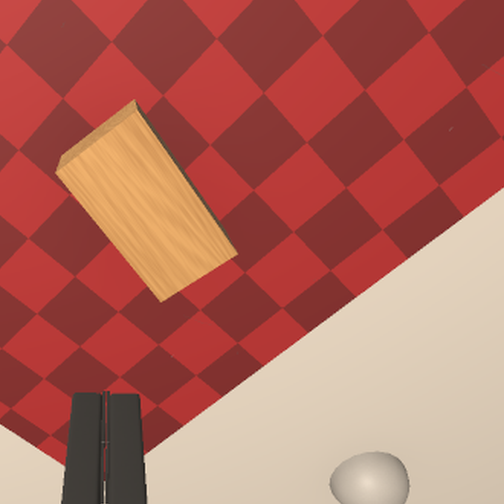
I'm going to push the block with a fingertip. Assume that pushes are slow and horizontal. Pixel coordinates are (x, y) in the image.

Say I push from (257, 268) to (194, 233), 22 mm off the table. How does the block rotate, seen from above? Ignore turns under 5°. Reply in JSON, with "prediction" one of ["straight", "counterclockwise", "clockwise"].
{"prediction": "straight"}
